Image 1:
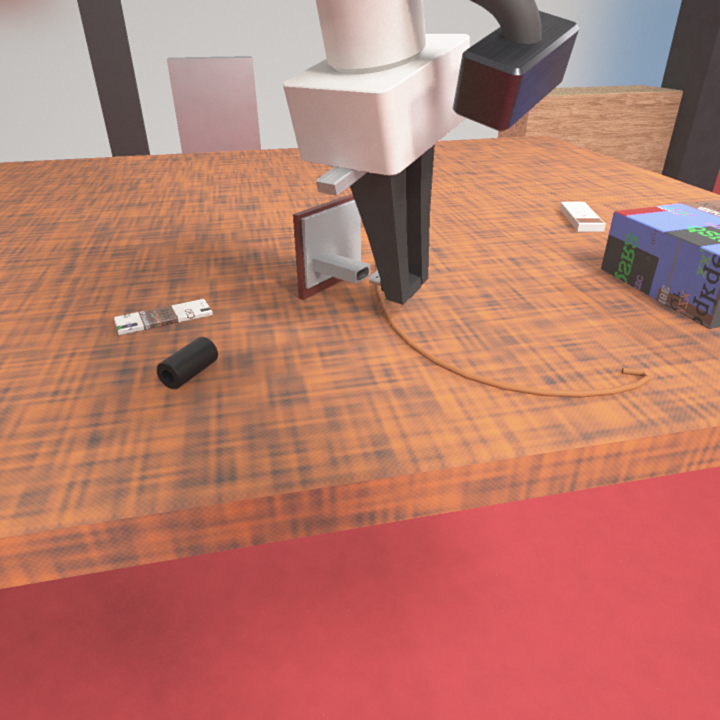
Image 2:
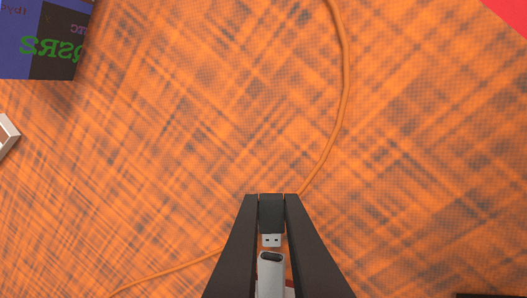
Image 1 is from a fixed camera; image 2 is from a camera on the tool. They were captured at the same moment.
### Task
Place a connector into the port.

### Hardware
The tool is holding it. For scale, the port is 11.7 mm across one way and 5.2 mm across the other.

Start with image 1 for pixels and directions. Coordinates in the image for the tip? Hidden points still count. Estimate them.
(373, 276)
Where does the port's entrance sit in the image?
(362, 273)
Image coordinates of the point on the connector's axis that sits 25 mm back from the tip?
(408, 286)
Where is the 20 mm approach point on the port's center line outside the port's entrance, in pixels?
(389, 281)
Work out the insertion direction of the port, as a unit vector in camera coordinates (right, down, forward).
[-0.79, -0.31, 0.52]
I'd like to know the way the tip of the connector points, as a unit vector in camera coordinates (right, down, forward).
[-0.79, -0.31, 0.52]
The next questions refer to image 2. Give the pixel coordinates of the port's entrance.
(271, 256)
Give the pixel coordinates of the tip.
(271, 244)
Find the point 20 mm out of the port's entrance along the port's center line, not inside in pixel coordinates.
(271, 226)
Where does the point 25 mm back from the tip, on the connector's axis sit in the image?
(271, 204)
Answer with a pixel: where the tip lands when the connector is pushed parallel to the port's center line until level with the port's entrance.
(271, 257)
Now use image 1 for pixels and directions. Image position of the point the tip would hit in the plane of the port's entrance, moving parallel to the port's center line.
(362, 272)
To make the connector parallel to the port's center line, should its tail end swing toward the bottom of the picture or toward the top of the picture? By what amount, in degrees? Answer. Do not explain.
0 degrees
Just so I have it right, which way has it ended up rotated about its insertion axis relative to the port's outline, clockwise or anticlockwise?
Anticlockwise
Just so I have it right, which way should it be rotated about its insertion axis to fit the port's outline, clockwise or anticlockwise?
Clockwise
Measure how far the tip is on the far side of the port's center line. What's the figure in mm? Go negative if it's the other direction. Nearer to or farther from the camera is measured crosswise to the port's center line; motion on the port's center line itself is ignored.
-1
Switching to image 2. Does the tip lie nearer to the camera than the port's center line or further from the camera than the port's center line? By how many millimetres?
Nearer, 1 mm
